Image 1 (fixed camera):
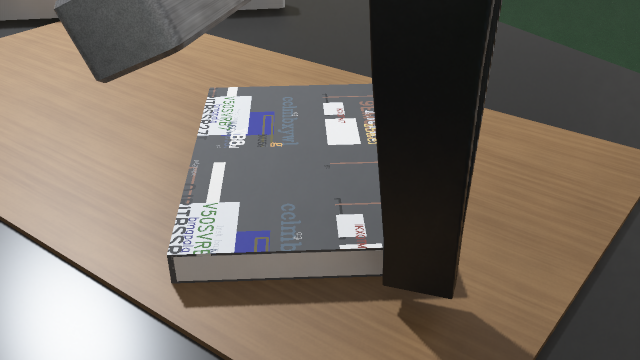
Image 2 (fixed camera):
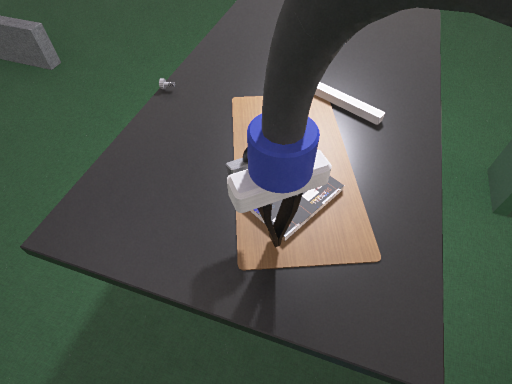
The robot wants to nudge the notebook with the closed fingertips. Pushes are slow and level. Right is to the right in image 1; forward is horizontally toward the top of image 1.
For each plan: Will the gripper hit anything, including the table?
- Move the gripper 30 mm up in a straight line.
No.
